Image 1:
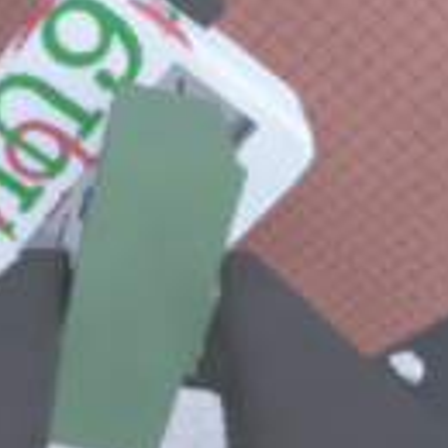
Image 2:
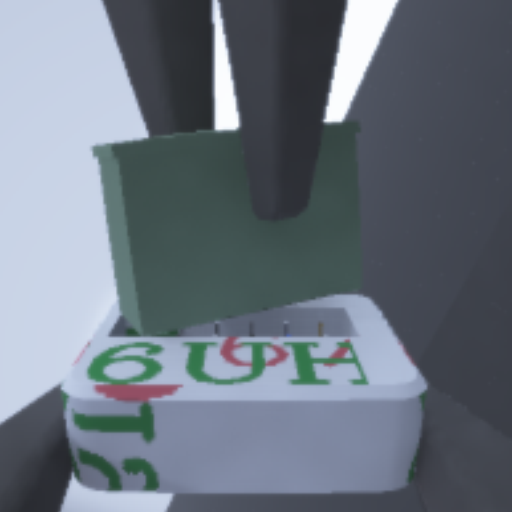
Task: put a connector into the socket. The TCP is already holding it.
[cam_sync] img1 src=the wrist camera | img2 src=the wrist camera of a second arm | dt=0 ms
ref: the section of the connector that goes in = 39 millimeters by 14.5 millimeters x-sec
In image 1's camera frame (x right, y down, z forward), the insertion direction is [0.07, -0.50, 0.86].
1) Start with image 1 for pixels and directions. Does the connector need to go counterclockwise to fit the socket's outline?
No
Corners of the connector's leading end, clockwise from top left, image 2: (120, 314), (319, 273), (362, 289), (142, 338)
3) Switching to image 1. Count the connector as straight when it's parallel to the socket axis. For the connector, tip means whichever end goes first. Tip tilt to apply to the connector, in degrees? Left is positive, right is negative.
-3°
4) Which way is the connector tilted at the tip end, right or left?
Left
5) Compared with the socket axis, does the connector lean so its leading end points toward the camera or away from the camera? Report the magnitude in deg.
4° away
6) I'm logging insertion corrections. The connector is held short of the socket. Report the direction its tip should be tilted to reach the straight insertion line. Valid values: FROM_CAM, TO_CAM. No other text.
TO_CAM
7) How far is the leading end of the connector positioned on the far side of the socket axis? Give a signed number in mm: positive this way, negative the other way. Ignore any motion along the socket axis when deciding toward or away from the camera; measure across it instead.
+2
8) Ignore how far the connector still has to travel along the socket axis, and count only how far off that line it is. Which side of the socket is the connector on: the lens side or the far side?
the far side
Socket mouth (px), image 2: (233, 320)
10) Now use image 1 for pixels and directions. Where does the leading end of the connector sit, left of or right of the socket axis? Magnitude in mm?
1 mm right
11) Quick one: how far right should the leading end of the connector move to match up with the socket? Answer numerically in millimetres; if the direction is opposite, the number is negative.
-1
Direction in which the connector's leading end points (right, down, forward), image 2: [0.09, 0.92, 0.38]
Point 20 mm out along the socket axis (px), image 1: (119, 264)
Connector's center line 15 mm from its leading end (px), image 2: (234, 213)
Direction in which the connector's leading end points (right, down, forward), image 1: [0.01, -0.44, 0.90]
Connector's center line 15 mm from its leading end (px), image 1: (134, 265)
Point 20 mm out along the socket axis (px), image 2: (233, 201)
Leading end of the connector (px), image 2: (242, 301)
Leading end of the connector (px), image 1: (136, 216)
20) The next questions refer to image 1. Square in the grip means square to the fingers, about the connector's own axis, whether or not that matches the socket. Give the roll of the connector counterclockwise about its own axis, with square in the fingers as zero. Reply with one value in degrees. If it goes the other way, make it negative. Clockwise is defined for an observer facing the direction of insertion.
-13
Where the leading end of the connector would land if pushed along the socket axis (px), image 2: (242, 316)
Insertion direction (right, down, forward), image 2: [0.00, 0.92, 0.39]
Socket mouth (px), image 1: (131, 192)
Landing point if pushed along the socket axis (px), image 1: (137, 208)
